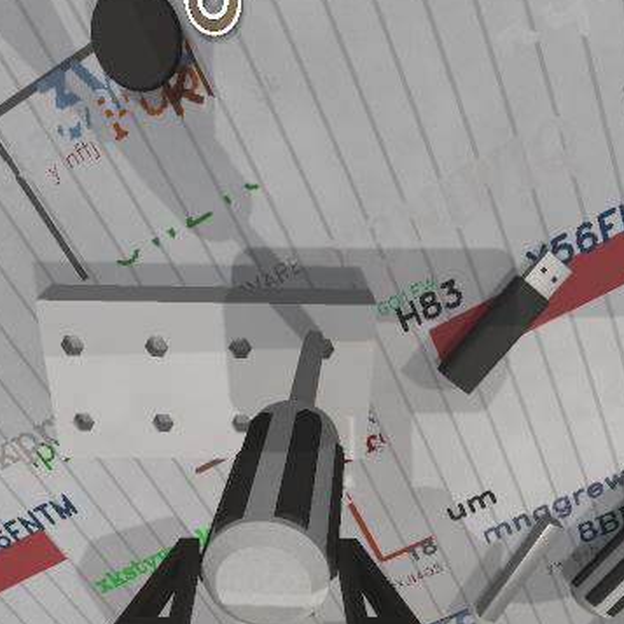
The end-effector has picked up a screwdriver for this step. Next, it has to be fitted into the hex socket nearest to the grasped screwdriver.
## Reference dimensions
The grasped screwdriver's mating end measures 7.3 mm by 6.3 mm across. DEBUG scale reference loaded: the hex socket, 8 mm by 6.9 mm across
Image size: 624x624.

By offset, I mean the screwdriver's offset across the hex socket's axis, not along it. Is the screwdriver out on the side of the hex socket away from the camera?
No
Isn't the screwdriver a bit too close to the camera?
Yes
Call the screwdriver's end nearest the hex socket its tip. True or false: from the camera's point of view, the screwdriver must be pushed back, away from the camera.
True
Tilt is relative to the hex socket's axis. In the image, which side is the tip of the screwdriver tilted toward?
Right
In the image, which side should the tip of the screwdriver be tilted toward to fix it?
Left
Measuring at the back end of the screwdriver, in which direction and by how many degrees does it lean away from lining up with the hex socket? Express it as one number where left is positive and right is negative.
+6°
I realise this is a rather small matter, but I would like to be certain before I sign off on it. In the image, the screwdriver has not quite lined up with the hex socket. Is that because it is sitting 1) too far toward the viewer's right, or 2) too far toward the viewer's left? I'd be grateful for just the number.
2
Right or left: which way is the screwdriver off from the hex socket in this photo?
It's off to the left.
